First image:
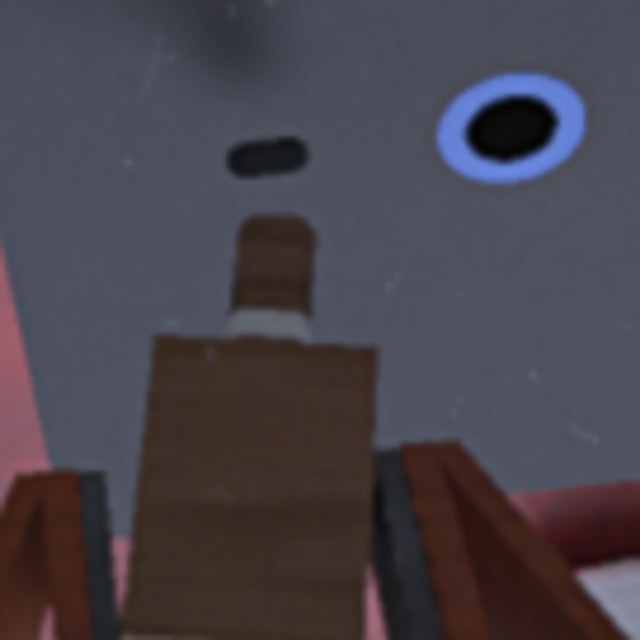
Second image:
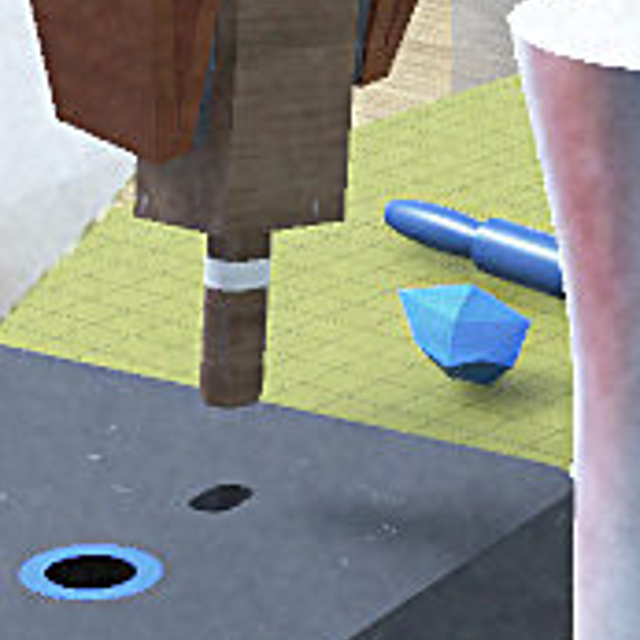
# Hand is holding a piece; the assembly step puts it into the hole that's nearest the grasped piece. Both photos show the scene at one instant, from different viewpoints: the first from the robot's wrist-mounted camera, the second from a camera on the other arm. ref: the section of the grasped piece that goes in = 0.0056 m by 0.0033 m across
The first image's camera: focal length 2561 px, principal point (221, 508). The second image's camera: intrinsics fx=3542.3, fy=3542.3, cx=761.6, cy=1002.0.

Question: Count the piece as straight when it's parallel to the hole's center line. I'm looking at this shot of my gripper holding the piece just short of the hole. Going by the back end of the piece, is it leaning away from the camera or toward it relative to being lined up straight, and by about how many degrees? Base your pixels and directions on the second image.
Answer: Away from the camera, 7°
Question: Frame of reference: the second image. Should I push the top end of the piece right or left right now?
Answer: Left
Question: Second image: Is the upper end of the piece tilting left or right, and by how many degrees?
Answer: Right, 5 degrees
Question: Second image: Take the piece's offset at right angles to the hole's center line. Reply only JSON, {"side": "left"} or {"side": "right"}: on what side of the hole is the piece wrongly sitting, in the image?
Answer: {"side": "right"}
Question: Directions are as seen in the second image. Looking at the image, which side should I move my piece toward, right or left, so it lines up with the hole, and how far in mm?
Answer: Left, 1.0 mm
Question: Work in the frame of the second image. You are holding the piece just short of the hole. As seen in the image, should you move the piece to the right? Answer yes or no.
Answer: No
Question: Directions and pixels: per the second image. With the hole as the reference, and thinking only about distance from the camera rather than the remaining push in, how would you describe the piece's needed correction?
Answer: Further from the camera
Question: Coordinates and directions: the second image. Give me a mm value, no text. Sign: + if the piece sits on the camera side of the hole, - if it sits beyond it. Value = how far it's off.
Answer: 0.7
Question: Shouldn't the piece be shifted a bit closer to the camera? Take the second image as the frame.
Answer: No
